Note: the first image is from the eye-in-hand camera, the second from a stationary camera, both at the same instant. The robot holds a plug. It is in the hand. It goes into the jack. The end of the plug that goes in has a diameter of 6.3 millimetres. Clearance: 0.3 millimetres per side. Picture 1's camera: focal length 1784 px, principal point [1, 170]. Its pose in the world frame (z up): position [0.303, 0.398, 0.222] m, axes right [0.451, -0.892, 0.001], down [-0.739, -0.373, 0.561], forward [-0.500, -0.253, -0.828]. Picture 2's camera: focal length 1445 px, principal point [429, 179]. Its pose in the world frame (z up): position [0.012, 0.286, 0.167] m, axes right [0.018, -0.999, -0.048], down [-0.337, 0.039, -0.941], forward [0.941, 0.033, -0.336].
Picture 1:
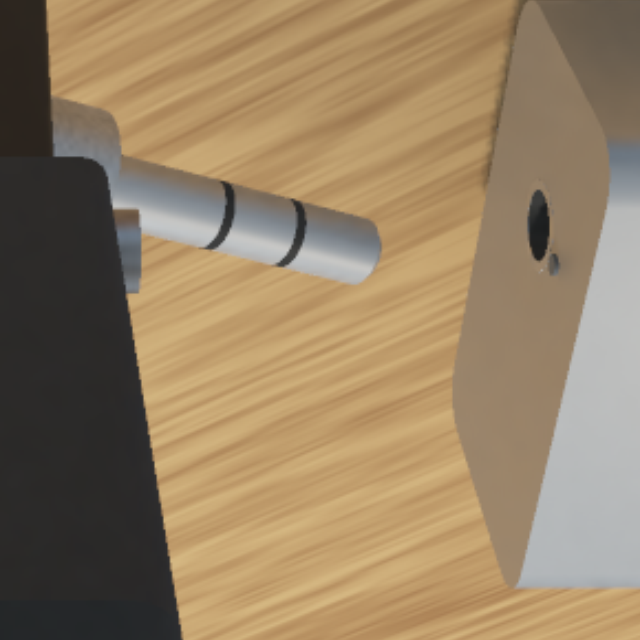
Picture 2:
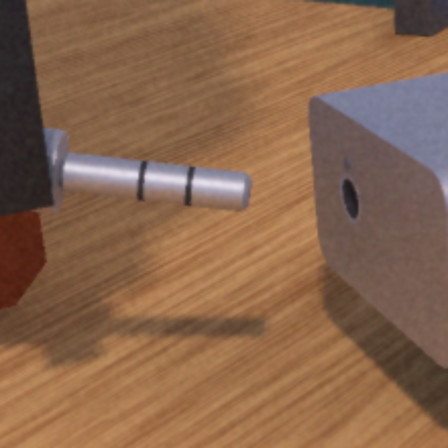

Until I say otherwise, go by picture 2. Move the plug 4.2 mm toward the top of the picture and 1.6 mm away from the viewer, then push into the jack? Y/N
No. That move goes the wrong way. Tilt the plug's tail end 18° toward the bottom of the picture and 19° toward the viewer, pivoting on its tip. Shift the plug 4.2 mm toward the bottom of the picture and 1.6 mm away from the viewer. Then push it straight in.

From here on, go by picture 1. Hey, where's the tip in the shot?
[367, 253]

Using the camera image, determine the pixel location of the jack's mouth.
[538, 225]

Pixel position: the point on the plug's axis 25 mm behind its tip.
[134, 194]

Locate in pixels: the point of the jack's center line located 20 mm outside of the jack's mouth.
[330, 225]

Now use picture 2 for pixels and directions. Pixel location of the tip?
[249, 192]

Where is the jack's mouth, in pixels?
[350, 198]

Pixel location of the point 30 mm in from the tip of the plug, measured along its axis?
[61, 171]

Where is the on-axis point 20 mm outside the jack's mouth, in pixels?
[236, 222]

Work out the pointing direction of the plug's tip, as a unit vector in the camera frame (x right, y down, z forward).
[0.99, 0.11, 0.08]

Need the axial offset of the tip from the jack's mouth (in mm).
17.2 mm

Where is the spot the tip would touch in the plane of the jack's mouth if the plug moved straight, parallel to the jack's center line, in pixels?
[348, 173]

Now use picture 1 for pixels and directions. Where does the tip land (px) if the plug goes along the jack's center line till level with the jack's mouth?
[551, 253]

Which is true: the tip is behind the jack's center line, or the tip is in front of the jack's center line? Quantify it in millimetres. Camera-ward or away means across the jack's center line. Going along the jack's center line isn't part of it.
in front, 3.7 mm

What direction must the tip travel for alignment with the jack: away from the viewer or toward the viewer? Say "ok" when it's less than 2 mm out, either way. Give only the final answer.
away
